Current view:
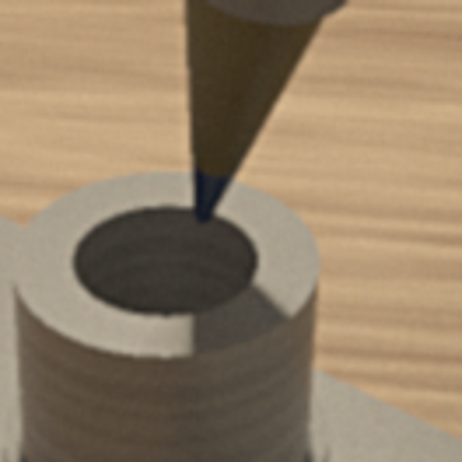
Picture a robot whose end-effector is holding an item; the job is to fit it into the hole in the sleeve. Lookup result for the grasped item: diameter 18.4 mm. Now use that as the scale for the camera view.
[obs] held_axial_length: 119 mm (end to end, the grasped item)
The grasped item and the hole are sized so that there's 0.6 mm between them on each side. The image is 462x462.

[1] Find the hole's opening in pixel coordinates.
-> (165, 260)
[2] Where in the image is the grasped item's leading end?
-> (202, 218)
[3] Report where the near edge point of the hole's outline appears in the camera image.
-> (164, 317)
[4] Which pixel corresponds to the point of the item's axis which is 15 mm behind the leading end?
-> (229, 102)
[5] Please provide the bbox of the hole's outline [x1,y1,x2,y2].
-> [71, 205, 259, 317]
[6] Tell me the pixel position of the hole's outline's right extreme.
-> (259, 259)
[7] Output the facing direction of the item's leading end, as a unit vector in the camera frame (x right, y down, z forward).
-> [-0.14, 0.58, 0.81]
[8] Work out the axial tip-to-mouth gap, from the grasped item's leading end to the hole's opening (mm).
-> 2.0
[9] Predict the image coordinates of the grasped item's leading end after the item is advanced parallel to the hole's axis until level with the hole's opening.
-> (201, 233)
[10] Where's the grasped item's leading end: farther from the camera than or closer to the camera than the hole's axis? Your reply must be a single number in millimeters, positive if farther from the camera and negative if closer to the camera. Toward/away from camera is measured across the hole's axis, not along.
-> 4.6
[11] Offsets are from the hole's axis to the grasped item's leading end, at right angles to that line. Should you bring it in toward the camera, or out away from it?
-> In toward the camera
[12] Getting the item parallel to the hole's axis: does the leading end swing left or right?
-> Right
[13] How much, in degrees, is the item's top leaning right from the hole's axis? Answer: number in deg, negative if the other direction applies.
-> 10
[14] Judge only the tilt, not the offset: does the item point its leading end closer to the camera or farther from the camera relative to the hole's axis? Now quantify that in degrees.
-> 5° farther
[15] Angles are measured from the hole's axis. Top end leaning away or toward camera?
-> toward
